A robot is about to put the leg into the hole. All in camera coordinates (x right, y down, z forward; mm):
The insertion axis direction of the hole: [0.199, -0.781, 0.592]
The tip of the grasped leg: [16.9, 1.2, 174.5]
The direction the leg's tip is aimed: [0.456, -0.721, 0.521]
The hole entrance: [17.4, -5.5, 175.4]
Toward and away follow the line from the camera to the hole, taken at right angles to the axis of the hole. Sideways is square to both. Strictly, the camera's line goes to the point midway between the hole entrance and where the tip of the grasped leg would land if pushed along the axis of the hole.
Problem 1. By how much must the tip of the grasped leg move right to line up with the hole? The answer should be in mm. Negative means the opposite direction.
-1
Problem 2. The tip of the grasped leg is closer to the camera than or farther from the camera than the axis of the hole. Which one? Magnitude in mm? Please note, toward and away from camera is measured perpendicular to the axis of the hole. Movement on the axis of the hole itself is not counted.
3 mm farther
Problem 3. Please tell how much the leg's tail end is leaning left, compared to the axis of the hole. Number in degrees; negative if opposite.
16
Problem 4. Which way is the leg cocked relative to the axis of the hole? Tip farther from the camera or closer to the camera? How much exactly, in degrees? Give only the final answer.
2° closer
